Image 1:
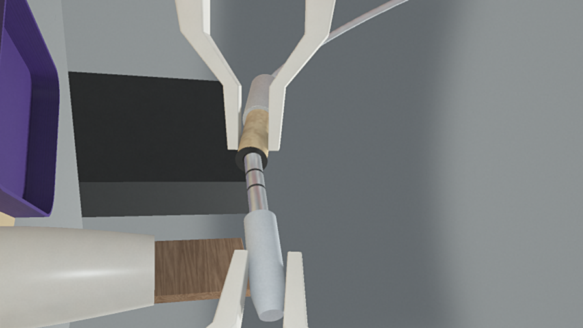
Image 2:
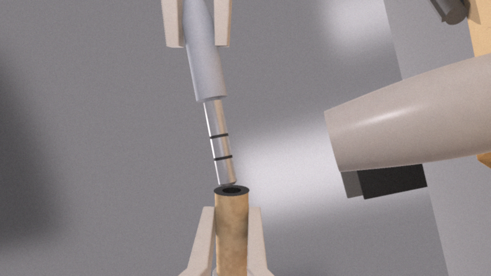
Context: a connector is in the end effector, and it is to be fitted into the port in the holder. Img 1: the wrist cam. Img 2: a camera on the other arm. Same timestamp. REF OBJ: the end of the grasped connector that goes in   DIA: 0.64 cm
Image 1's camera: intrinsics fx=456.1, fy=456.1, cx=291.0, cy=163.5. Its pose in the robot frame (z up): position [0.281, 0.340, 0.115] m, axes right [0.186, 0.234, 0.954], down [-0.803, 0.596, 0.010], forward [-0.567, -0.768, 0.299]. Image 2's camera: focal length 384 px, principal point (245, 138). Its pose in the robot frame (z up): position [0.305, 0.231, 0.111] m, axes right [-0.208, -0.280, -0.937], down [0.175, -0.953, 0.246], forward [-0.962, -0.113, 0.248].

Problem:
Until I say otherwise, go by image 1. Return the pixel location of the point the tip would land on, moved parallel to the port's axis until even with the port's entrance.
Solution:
(253, 153)

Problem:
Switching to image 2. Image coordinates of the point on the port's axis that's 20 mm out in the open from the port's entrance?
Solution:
(230, 134)

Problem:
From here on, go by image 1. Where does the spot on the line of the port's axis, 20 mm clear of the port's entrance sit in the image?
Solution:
(245, 192)

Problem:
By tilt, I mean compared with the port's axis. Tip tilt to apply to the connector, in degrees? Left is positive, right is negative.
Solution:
-12°

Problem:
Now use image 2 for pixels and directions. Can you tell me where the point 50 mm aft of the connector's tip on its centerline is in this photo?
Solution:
(201, 41)

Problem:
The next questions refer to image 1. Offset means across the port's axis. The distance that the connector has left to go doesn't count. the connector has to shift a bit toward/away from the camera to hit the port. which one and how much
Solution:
away, 3 mm

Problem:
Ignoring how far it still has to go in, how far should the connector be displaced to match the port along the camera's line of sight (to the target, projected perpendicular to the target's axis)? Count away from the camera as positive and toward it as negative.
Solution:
+3 mm

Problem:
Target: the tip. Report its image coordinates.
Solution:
(252, 157)

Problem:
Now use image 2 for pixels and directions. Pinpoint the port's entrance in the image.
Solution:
(231, 190)

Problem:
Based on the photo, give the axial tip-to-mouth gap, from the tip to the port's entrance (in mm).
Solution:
3 mm

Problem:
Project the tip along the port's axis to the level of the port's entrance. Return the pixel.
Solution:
(228, 193)

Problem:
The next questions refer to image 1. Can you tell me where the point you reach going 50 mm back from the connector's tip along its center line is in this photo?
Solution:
(266, 272)

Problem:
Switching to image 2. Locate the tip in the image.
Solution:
(228, 185)

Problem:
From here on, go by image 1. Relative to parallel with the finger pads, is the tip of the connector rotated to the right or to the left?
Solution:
Left

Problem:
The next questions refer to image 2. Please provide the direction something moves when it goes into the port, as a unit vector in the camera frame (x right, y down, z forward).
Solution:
[0.01, 0.98, 0.18]

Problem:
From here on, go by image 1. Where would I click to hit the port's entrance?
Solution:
(251, 160)

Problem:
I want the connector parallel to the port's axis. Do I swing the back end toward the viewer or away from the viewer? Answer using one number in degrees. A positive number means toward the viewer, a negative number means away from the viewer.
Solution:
+8

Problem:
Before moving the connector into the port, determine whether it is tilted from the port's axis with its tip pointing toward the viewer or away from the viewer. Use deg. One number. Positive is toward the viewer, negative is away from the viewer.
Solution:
+8

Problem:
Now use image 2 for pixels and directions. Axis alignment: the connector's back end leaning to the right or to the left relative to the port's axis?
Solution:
Left

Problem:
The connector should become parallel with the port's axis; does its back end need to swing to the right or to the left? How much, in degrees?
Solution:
Right, 10°
